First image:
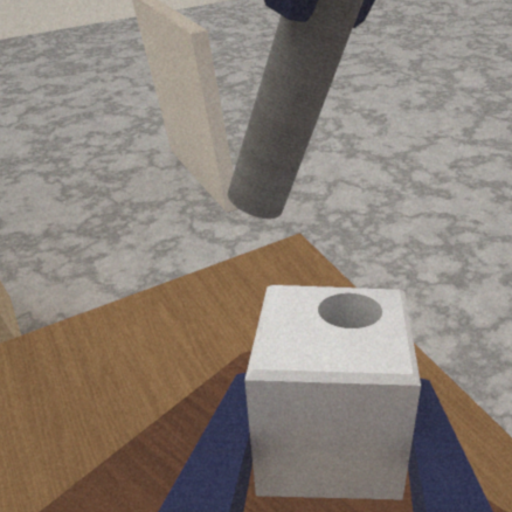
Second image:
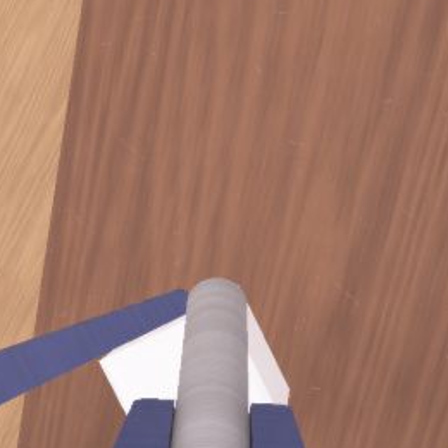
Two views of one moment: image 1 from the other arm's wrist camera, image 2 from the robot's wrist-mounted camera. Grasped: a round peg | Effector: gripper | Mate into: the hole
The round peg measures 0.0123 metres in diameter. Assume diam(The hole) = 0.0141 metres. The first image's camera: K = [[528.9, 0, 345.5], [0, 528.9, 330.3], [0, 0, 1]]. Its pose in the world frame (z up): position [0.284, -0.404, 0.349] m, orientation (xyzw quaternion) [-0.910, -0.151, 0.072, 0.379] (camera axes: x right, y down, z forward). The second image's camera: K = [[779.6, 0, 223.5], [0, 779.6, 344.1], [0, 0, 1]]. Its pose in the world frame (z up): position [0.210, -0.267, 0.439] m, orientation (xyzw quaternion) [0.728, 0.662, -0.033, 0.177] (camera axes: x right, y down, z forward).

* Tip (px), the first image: [255, 202]
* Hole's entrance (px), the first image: [350, 309]
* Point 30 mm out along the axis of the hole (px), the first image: [357, 173]
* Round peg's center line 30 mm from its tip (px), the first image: [303, 62]
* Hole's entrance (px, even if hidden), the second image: [218, 397]
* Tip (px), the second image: [217, 305]
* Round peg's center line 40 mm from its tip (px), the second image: [211, 426]
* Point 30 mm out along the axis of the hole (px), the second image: [198, 438]
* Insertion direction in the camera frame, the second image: [0.12, -0.20, 0.97]
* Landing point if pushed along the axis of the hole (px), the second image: [227, 292]
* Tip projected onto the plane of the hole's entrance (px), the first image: [260, 277]
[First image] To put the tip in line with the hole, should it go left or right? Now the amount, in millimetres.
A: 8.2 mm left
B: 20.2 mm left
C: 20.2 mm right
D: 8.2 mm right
C
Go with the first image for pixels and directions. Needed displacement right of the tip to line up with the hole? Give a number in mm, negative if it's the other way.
20.2
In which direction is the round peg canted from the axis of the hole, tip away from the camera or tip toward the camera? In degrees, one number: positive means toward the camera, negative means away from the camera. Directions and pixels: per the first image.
-5.7
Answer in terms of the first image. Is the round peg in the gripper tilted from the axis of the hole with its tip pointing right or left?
Left
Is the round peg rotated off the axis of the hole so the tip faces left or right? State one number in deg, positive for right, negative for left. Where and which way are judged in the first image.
-20.4
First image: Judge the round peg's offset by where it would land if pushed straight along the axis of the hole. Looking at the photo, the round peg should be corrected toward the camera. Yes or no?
Yes
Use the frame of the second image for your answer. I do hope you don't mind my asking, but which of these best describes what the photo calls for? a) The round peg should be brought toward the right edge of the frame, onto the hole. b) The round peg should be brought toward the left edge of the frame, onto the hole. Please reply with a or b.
b
